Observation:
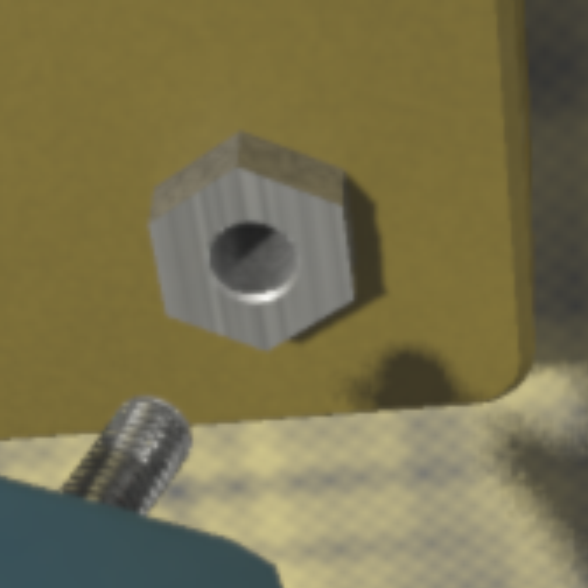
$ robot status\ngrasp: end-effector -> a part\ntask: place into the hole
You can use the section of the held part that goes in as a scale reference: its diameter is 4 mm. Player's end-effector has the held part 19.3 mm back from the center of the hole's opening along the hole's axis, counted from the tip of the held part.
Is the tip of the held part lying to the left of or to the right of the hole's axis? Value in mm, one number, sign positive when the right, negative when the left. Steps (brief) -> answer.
Tip at x=156, y=429, hole at x=252, y=262
Gap along the axis ≈ 19.3 mm
Pushed straight in, it lands at x=189, y=187
Its miss has a component of 71.0 px to the left
Scale that way ≈ 19.1 px/mm
Offset = 71.0 / 19.1 = 3.7 mm
So: -3.7
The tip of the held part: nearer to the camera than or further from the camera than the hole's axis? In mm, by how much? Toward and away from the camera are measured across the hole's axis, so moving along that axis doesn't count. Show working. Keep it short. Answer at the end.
Tip at x=156, y=429, hole at x=252, y=262
Gap along the axis ≈ 19.3 mm
Pushed straight in, it lands at x=189, y=187
Its miss has a component of 67.3 px nearer to the camera
Scale that way ≈ 16.09 px/mm
Offset = 67.3 / 16.09 = 4.2 mm
So: nearer, 4.2 mm
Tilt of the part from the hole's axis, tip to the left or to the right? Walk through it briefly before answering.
Tip at x=156, y=429
10 mm back along its center line: x=63, y=557
If it were straight, that would be at x=136, y=577
The difference has a component of 74.4 px to the left
At about 22.73 px/mm, that's 74.4 / 22.73 = 3.3 mm
Its rear end leans asin(3.3 / 10) = 19° that way, so its tip points to the right
So: right
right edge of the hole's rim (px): x=295, y=267
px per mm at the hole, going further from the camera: 15.7
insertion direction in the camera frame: [0.10, -0.76, 0.64]
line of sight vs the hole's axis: 36°
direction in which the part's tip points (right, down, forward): [0.42, -0.67, 0.61]
